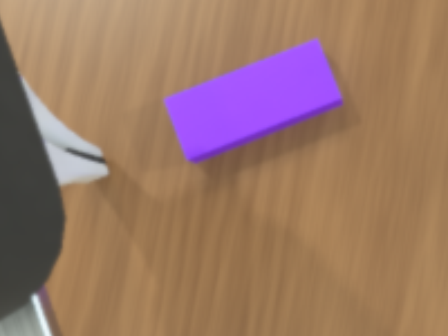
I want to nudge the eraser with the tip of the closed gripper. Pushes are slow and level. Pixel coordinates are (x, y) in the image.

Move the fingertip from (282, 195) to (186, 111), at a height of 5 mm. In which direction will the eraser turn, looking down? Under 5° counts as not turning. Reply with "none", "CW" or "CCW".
CW
